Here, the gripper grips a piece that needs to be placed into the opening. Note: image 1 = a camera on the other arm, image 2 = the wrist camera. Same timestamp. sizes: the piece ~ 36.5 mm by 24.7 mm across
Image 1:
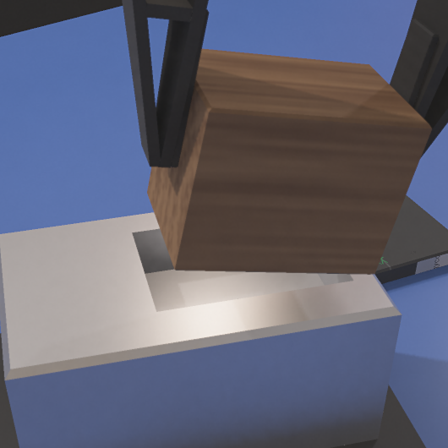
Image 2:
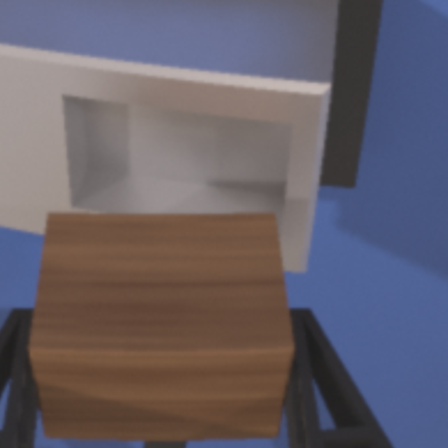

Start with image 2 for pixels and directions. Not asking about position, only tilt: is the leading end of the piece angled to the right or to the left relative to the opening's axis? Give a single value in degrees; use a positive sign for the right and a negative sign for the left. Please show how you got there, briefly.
Leading end at (161, 262)
20 mm back along its center line: (161, 355)
If it were straight, that would be at (134, 352)
The difference has a component of 26.7 px to the right
At about 6.55 px/mm, that's 26.7 / 6.55 = 4.1 mm
Its rear end leans asin(4.1 / 20) = 12° that way, so its leading end points to the left
Answer: -12
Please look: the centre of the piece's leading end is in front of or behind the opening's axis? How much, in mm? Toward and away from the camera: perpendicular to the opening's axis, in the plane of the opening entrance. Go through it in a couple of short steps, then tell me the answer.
Image 2: leading end at (161, 262), opening at (174, 170)
Image 1: leading end at (256, 234), opening at (237, 255)
Let g be the gap along the axis, d the offset away from image 2's camera, and s the offset to the right in image 2
s ≈ 2.4 mm
In image 2 it looks 15.9 mm out along the axis: 0.69 g + 0.73 d - 0.01 s = 15.9
In image 1 it looks 3.9 mm out along the axis: 0.81 g - 0.59 d + 0.05 s = 3.9
Solving: g = 12.2 mm, d = 10.3 mm
Answer: 10.3 mm behind
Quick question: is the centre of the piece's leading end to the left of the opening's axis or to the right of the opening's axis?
Right
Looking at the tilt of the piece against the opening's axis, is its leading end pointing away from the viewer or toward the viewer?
Away
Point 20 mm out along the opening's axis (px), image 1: (240, 168)
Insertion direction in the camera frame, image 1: [0.04, 0.78, 0.63]
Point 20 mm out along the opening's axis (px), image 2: (149, 252)
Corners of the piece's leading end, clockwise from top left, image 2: (51, 212), (271, 212), (262, 303), (60, 303)
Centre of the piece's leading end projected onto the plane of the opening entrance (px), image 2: (175, 213)
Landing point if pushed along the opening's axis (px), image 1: (254, 287)
